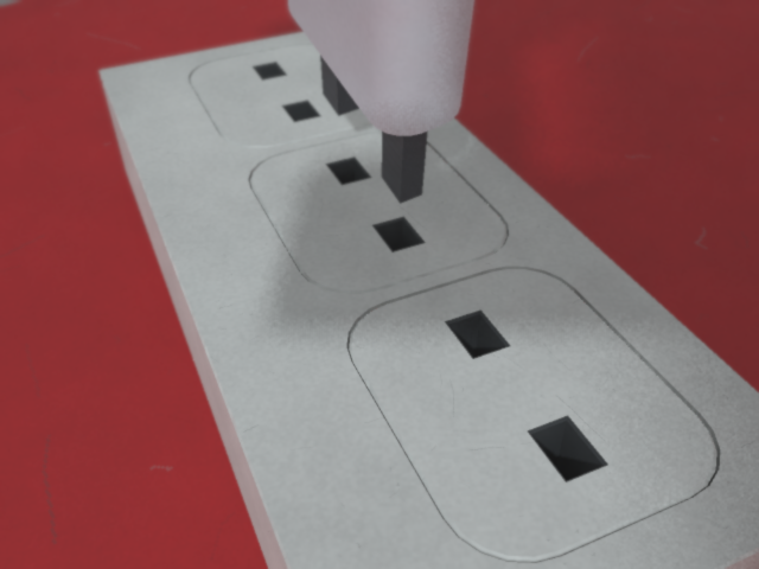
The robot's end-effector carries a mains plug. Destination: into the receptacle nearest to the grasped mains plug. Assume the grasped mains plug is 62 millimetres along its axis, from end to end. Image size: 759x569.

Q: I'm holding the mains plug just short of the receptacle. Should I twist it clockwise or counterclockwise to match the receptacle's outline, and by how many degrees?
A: Clockwise, 4 degrees.
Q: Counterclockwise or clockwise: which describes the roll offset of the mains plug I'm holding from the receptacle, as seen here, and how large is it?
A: Counterclockwise, 4°.
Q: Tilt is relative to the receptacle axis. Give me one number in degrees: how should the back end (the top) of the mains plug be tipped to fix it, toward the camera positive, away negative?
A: -15°
